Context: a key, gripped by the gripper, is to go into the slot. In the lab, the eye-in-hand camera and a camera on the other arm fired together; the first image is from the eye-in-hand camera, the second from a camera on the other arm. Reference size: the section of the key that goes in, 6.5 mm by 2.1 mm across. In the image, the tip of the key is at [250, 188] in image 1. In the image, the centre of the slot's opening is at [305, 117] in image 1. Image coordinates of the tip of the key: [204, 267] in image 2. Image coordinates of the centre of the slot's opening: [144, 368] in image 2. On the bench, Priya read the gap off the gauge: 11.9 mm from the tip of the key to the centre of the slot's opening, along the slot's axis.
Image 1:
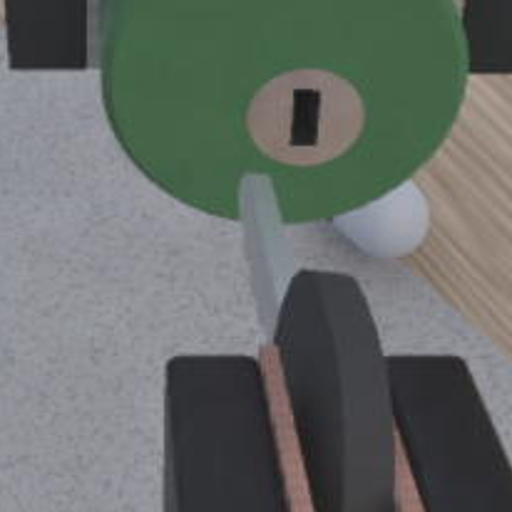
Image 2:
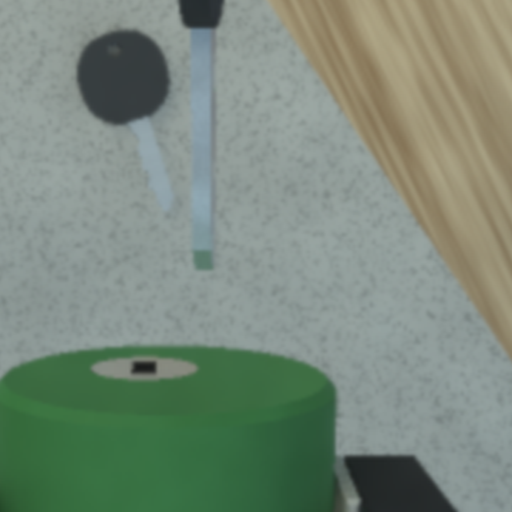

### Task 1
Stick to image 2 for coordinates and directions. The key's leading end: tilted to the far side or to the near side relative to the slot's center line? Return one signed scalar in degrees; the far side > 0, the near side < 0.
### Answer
9

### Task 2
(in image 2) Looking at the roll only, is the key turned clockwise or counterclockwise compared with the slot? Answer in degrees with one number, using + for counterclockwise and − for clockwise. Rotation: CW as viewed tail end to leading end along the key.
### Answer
-7

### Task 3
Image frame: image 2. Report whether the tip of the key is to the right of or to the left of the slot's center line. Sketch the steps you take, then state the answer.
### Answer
Leading end at [204, 267], slot at [144, 368]
Gap along the axis ≈ 11.9 mm
Pushed straight in, it lands at [204, 368]
Its miss has a component of 59.9 px right
Scale that way ≈ 8.48 px/mm
Offset = 59.9 / 8.48 = 7.1 mm
Final answer: right

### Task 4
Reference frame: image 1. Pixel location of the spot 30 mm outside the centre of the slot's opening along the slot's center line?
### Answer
[351, 320]

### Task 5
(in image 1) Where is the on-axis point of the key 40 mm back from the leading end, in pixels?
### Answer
[315, 474]

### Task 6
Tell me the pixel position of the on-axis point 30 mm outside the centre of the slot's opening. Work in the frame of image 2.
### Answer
[143, 107]

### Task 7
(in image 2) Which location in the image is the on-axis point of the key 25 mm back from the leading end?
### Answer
[203, 46]

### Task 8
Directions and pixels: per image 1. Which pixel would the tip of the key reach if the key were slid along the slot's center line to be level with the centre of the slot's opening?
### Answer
[239, 118]

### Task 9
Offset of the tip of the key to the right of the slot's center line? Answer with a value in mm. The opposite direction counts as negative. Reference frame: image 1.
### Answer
-6.9

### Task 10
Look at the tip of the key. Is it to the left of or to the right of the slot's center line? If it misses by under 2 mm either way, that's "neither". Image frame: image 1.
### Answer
left
